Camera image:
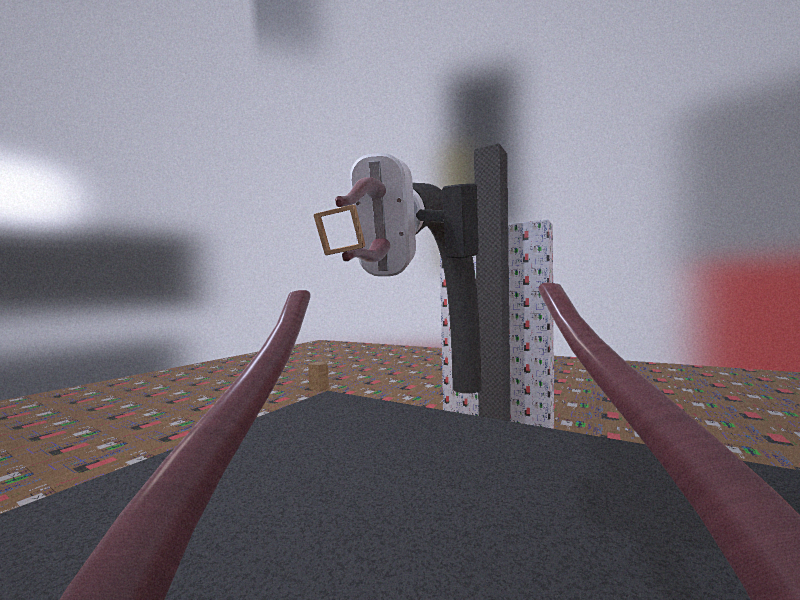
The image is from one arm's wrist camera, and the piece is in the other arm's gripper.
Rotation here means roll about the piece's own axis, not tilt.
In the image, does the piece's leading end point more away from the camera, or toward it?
Toward
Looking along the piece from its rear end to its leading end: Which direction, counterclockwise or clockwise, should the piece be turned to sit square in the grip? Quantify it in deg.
Counterclockwise, 9 degrees
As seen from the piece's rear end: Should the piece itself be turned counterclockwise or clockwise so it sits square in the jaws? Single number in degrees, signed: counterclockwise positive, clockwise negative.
+9
